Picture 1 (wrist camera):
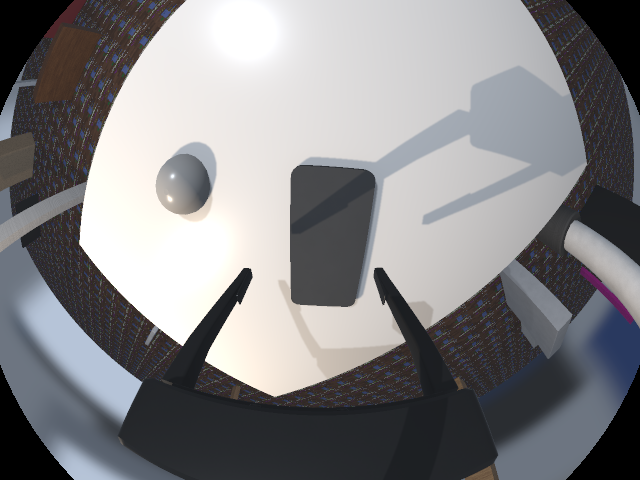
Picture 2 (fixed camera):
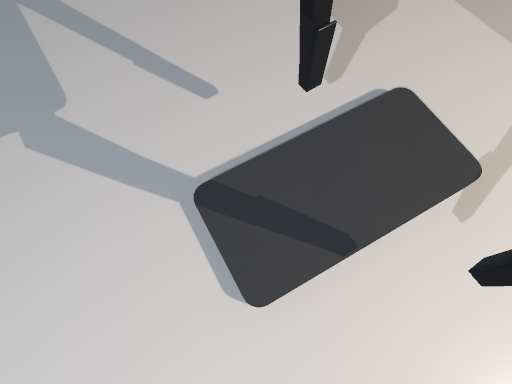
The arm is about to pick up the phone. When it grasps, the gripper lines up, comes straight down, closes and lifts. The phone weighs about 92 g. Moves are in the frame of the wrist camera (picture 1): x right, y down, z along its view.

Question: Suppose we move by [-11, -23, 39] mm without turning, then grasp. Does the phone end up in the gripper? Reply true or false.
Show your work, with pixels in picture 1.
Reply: Open fingertips: [253, 245] and [355, 245]
Their height above the table: 4 mm
Way in: a finger hits the phone at [356, 251].
Answer: false

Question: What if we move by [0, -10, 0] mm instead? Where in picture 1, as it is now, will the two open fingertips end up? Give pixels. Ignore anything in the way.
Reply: [251, 261] and [374, 260]

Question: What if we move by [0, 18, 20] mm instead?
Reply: [258, 287] and [368, 287]
